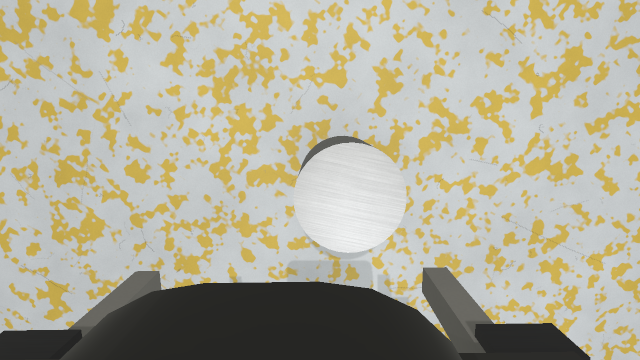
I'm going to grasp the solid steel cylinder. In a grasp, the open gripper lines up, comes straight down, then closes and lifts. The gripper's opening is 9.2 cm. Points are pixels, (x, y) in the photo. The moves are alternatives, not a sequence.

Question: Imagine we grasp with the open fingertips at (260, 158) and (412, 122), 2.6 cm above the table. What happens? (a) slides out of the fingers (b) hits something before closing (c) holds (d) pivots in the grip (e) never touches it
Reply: a

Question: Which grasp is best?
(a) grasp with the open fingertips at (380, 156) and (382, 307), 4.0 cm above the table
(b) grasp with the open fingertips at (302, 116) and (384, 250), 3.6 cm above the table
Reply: (b)

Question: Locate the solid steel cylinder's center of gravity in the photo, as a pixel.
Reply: (345, 187)

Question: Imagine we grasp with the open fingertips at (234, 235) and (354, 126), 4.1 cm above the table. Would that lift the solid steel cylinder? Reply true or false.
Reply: false

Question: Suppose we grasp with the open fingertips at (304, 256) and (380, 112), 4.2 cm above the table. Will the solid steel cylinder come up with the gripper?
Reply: Yes.

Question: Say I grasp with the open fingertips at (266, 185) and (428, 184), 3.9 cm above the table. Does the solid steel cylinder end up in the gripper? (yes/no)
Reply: yes
